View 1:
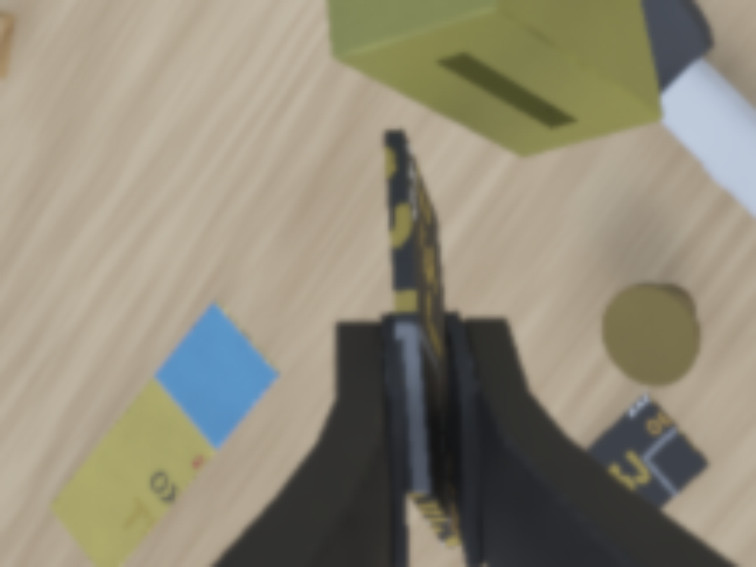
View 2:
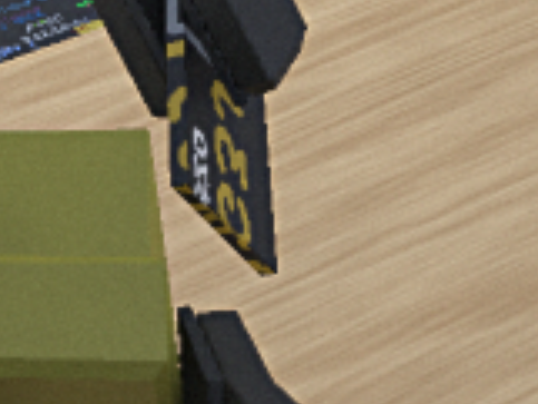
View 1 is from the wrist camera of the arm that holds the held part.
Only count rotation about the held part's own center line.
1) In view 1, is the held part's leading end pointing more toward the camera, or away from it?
Away

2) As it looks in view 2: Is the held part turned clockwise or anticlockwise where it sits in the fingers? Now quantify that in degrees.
10.1° clockwise

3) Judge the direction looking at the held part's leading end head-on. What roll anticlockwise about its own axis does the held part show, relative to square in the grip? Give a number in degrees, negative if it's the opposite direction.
-10.1
